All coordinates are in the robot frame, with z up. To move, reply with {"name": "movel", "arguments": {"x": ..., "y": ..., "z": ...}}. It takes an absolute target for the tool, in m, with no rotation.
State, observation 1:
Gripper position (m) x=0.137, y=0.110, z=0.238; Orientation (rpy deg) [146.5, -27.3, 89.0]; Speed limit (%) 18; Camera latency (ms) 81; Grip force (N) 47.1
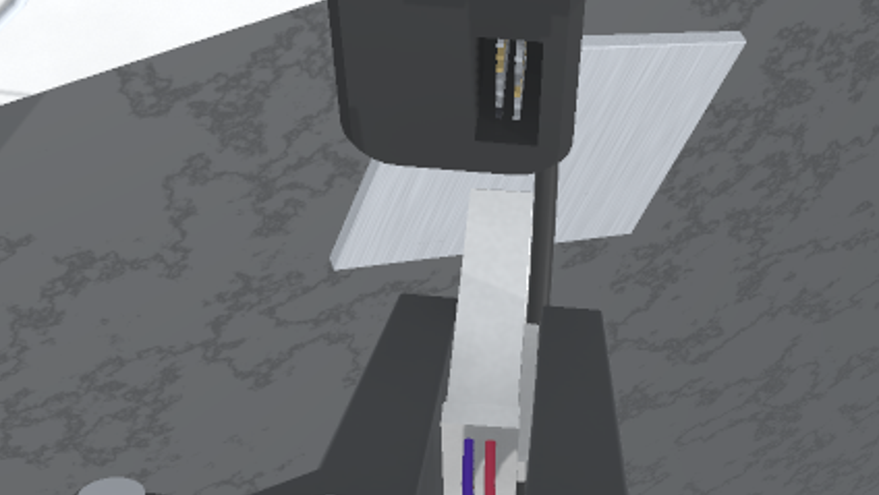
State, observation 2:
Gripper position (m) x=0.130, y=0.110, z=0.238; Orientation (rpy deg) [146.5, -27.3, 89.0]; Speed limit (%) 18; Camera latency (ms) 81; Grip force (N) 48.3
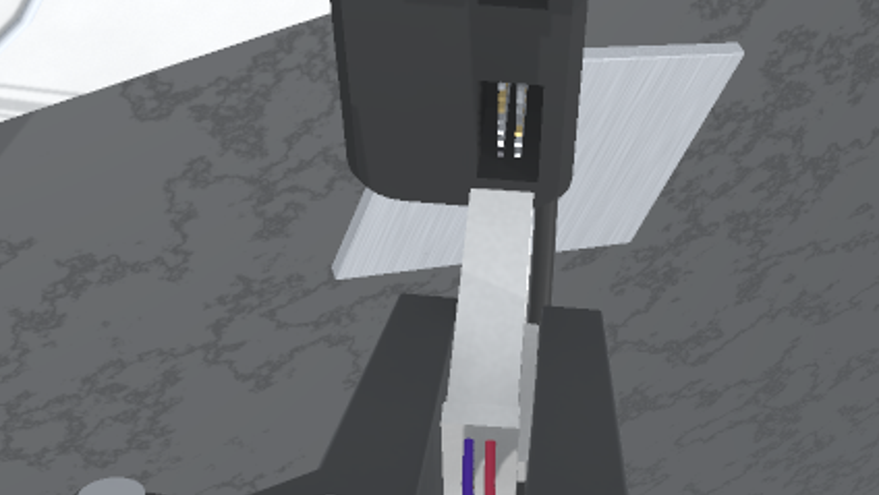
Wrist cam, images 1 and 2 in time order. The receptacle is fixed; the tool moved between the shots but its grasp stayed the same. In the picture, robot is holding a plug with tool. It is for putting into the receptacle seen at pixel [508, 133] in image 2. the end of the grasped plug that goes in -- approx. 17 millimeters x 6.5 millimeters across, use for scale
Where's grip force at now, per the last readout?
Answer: 48.3 N
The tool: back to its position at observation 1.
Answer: {"name": "movel", "arguments": {"x": 0.137, "y": 0.110, "z": 0.238}}
